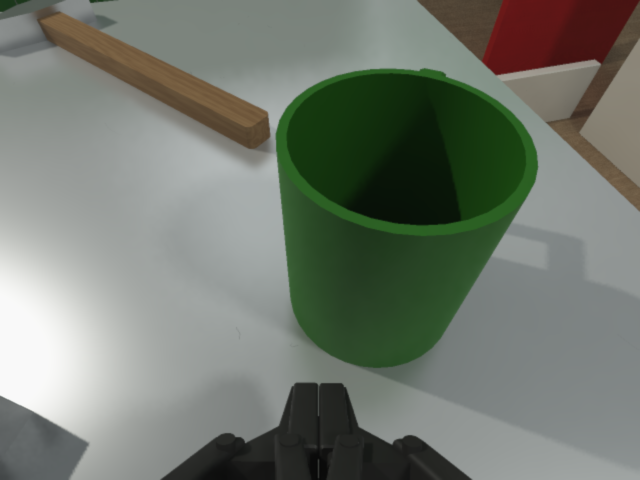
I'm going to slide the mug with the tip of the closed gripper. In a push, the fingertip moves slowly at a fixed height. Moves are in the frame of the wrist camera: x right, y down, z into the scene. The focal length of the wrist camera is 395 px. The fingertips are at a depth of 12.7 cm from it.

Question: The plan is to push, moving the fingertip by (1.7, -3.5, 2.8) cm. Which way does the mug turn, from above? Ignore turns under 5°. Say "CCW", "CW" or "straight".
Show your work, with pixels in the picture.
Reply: The push goes from (318, 414) to (363, 292).
In the picture, it goes mostly up.
The center of mass is at (384, 229).
The push's line passes through the center of mass.
Pushing up, through the center of mass, slides it with almost no turn.
Answer: straight

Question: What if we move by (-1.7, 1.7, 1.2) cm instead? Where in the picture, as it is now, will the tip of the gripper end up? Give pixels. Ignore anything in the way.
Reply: (271, 447)

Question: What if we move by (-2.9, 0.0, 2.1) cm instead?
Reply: (240, 389)
